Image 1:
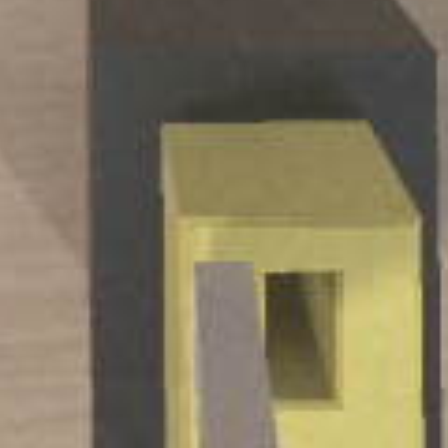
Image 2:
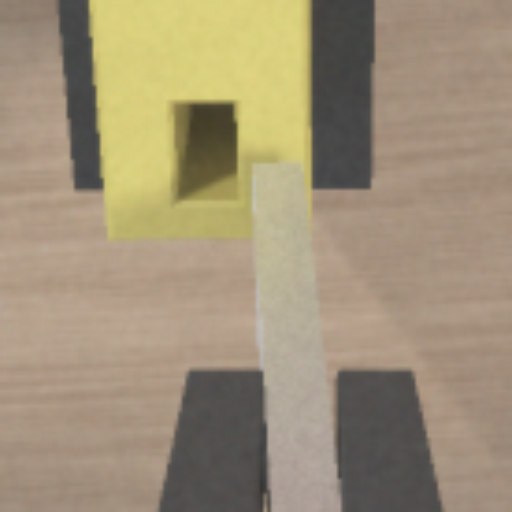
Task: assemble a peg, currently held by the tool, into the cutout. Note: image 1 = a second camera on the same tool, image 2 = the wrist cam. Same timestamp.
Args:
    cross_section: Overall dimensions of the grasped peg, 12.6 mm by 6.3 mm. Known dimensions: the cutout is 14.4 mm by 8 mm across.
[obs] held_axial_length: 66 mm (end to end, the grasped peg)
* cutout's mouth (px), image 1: (301, 339)
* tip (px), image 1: (223, 319)
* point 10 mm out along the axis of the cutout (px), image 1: (315, 386)
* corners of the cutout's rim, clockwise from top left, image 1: (264, 274), (336, 273), (338, 404), (266, 405)
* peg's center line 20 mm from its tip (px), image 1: (232, 416)
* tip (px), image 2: (277, 204)
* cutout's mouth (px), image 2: (206, 155)
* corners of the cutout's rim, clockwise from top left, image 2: (172, 105), (235, 104), (238, 203), (177, 203)
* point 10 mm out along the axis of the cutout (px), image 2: (201, 193)
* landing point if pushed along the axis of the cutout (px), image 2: (278, 185)
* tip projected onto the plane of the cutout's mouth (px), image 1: (218, 298)
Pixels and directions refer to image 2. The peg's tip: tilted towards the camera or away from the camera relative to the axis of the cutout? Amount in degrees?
towards, 1°
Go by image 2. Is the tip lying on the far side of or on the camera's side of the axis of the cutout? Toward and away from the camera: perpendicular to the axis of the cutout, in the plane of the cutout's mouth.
far side
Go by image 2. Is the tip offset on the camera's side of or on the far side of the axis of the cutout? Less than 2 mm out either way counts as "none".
far side
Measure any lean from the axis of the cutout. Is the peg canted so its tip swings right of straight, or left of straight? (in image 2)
Left
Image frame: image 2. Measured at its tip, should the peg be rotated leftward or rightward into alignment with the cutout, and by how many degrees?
Rightward, 3°
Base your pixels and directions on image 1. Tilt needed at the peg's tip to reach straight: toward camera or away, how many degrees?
Toward, 2°
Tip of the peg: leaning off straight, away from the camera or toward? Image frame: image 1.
Away
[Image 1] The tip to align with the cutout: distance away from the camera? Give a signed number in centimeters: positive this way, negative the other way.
+0.67
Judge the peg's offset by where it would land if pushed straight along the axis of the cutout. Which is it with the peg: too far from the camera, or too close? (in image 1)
Too close to the camera, 6.7 mm.
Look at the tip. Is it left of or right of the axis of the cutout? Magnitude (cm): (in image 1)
left, 0.78 cm
